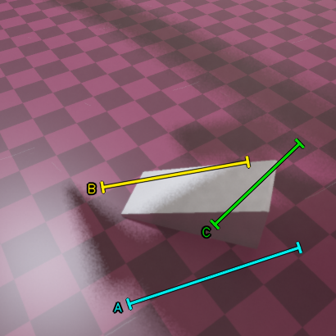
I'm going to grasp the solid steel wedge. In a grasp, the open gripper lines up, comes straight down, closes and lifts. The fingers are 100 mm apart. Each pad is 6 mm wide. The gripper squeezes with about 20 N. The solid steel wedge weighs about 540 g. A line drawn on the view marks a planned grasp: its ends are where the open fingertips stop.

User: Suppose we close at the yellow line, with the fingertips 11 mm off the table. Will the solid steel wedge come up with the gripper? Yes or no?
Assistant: No
